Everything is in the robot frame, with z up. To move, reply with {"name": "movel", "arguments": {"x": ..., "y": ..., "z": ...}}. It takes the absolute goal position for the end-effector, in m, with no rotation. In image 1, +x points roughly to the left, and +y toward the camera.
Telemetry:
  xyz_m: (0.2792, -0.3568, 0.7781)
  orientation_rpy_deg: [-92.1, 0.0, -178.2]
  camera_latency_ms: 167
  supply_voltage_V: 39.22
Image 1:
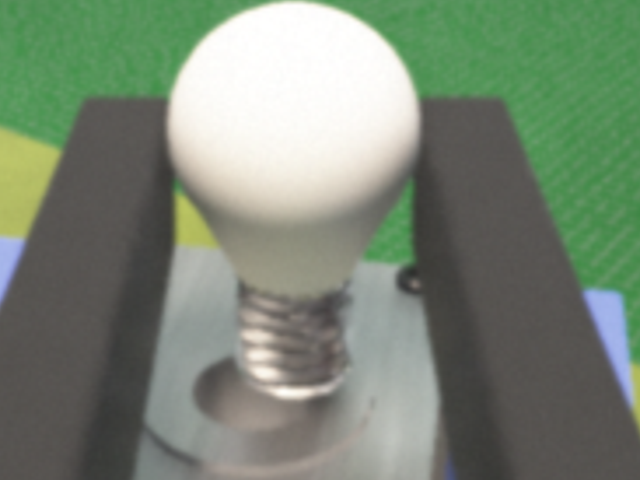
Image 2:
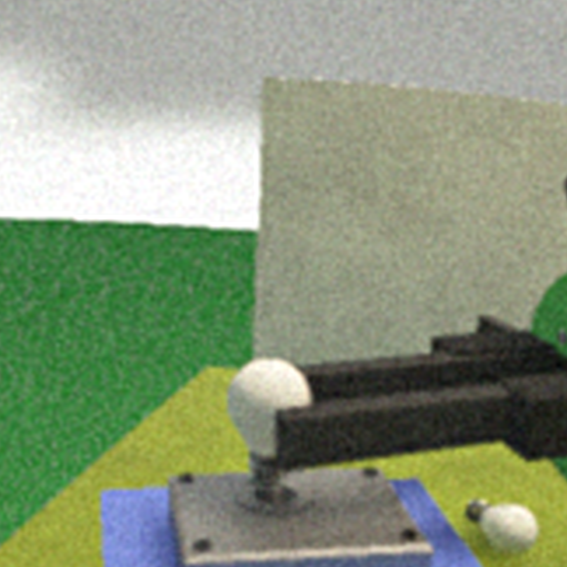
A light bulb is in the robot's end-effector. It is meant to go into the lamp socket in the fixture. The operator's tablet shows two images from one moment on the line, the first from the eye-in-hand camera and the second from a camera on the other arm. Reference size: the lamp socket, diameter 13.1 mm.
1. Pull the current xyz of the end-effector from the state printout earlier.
(0.2792, -0.3568, 0.7781)
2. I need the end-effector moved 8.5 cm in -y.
{"name": "movel", "arguments": {"x": 0.2792, "y": -0.4418, "z": 0.7781}}
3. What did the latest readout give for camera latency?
167 ms
